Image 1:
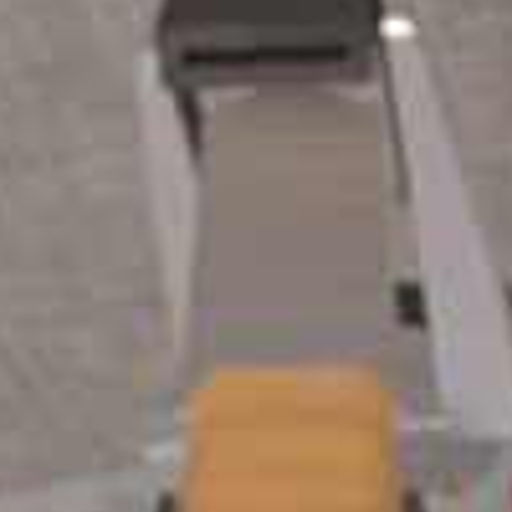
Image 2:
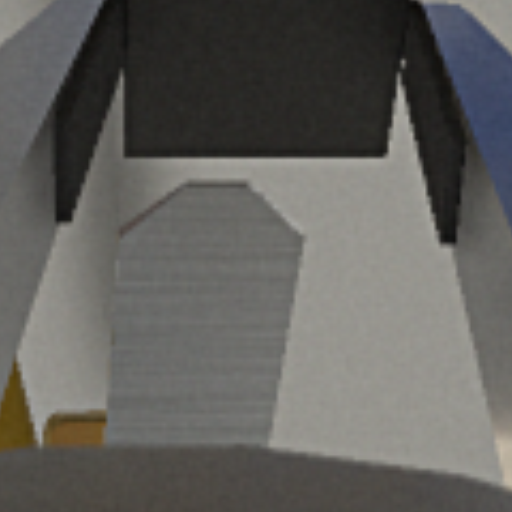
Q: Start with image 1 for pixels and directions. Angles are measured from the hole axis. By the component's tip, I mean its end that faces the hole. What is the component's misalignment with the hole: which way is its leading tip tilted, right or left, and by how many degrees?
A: Left, 3 degrees
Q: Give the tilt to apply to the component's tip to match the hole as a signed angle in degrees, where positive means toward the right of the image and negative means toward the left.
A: +3°
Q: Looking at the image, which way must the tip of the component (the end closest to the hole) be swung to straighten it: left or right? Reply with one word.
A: right
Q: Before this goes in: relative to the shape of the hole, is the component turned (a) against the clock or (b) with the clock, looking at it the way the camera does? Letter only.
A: b
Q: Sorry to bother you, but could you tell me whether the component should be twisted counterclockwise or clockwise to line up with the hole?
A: Counterclockwise
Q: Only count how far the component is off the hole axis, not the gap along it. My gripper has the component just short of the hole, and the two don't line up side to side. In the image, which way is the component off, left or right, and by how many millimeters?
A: Right, 4.1 mm
